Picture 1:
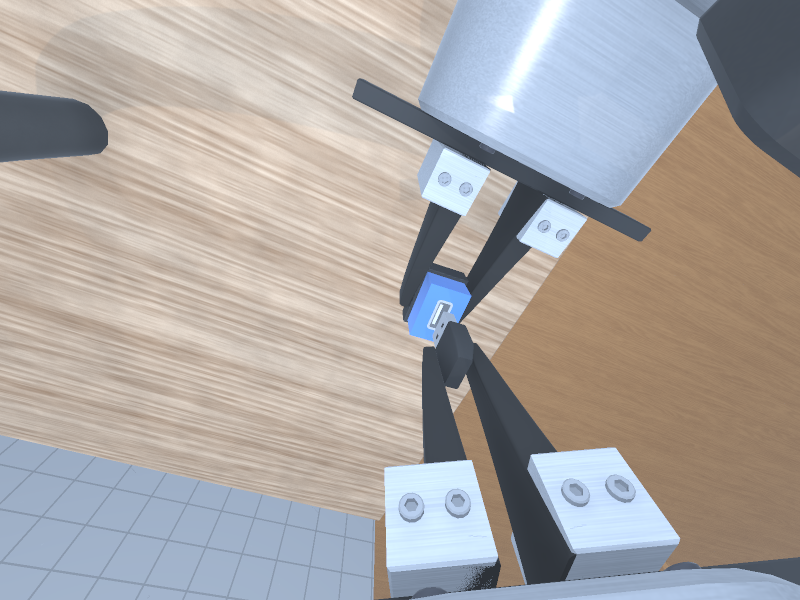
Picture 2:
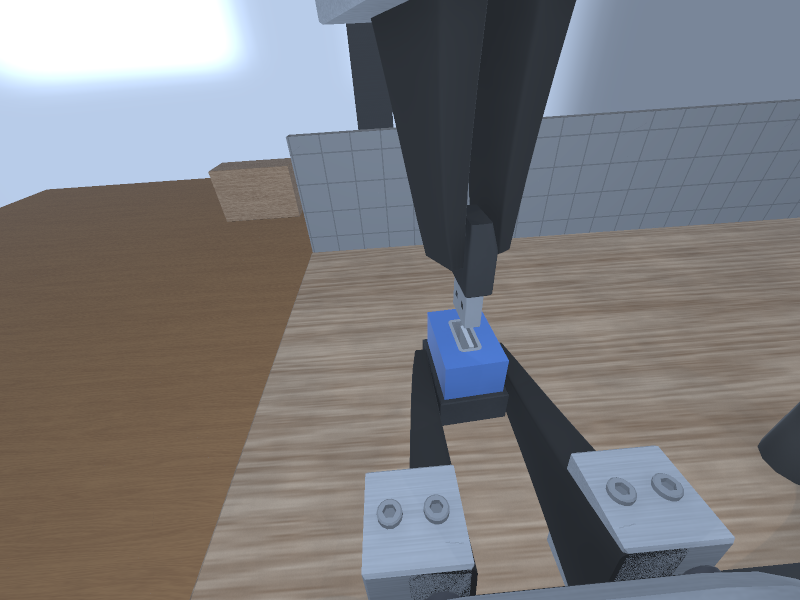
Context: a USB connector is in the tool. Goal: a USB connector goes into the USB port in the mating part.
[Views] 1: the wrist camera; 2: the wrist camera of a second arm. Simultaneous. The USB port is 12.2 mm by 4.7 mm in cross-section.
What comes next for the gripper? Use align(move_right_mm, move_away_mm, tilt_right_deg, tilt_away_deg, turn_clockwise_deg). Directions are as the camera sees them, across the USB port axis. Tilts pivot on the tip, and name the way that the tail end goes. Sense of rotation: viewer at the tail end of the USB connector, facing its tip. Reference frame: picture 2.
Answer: align(0.0, 0.1, 0, 0, 0)

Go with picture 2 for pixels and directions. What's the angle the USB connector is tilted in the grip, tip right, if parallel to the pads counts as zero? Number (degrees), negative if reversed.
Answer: -1.0

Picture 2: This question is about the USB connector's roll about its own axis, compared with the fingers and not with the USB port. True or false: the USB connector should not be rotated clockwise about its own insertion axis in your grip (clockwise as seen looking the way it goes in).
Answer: True

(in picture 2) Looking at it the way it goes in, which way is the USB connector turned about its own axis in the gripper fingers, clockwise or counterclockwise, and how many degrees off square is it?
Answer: 22.3° clockwise

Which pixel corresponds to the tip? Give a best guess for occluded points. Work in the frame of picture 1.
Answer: (442, 325)

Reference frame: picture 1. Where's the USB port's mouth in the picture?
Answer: (439, 315)

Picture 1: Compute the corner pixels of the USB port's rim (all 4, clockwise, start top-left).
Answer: (440, 301), (450, 305), (439, 329), (429, 326)

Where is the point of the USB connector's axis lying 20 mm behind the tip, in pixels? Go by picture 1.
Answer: (452, 354)

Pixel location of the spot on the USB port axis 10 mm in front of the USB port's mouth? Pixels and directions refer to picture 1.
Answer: (443, 328)

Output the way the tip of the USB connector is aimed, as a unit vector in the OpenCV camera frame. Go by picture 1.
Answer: [-0.04, -0.44, 0.90]

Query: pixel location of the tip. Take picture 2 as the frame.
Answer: (465, 314)

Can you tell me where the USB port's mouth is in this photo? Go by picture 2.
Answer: (464, 334)

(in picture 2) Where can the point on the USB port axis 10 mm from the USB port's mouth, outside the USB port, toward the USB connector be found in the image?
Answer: (466, 308)

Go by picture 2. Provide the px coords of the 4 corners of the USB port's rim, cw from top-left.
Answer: (451, 322), (466, 320), (478, 347), (462, 349)

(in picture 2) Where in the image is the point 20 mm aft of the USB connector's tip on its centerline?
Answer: (471, 252)

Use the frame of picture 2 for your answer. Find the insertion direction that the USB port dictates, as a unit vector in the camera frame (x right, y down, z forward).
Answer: [0.05, 0.80, 0.59]

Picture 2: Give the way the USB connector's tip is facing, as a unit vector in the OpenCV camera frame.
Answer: [0.05, 0.80, 0.59]

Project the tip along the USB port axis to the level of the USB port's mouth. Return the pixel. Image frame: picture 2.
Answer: (464, 334)

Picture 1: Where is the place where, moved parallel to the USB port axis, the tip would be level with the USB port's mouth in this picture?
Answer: (439, 315)
